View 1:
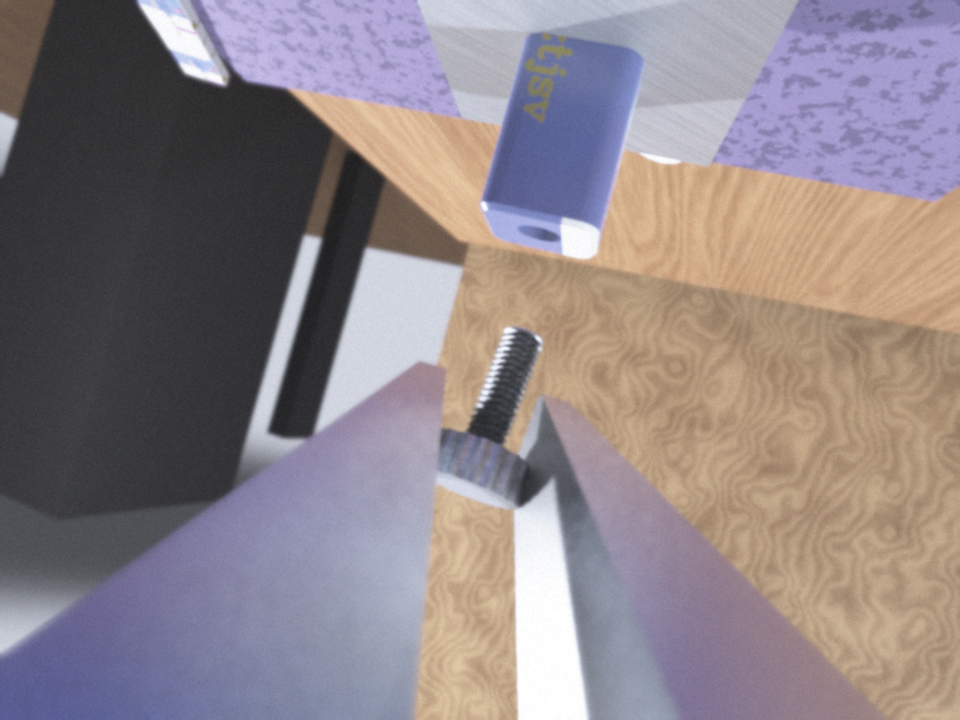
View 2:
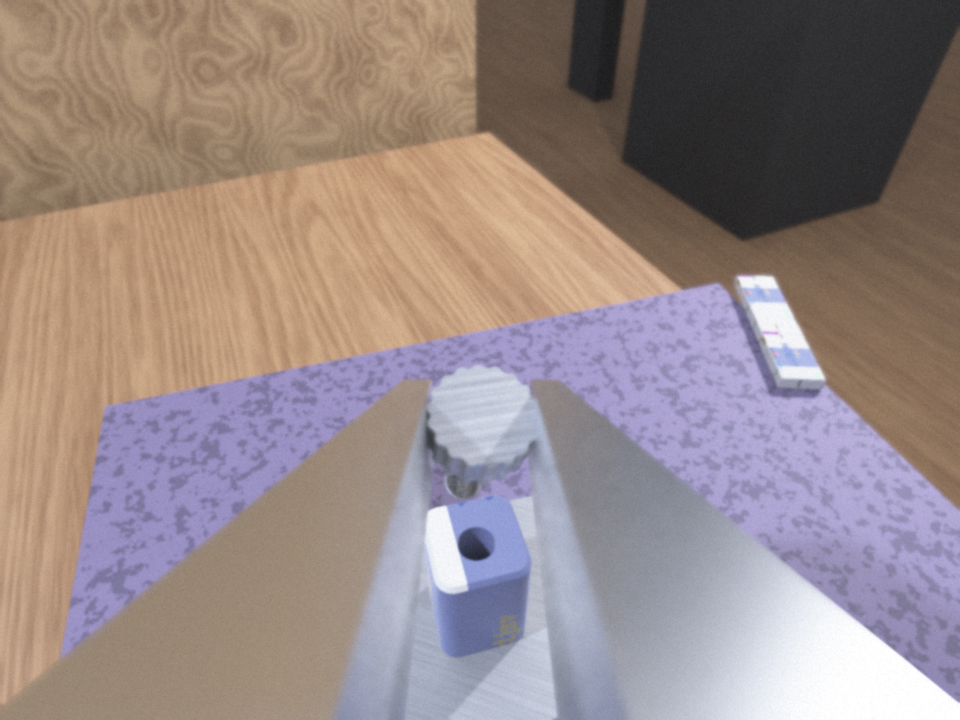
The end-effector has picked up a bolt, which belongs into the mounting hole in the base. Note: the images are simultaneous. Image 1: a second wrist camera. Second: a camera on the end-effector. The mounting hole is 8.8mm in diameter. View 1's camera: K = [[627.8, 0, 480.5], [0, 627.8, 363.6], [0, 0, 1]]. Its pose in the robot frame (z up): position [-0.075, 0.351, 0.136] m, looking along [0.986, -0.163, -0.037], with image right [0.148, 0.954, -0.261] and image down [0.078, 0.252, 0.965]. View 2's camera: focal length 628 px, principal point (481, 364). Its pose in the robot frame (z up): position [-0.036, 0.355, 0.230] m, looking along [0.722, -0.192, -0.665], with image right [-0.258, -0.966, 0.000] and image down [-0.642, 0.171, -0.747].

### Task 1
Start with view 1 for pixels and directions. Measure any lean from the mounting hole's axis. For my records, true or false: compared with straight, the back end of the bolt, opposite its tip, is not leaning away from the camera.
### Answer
True
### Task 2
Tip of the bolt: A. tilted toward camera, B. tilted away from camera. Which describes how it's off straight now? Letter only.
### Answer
B
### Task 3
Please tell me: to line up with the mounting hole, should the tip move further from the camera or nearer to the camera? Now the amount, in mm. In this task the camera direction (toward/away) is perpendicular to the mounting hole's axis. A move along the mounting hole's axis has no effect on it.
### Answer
nearer, 2.9 mm
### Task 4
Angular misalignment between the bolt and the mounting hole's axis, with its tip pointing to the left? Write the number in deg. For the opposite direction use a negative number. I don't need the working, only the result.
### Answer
-5
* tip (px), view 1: (524, 336)
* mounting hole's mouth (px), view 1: (539, 233)
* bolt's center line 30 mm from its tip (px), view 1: (468, 484)
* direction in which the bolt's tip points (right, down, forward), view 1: [0.35, -0.88, 0.32]
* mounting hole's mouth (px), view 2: (476, 543)
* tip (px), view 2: (463, 481)
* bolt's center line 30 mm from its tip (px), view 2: (483, 416)
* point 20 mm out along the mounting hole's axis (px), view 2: (475, 489)
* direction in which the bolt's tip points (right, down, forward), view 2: [-0.14, 0.53, 0.84]
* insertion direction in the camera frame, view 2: [0.00, 0.75, 0.66]
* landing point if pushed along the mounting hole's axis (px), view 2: (464, 533)
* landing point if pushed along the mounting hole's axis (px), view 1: (549, 240)
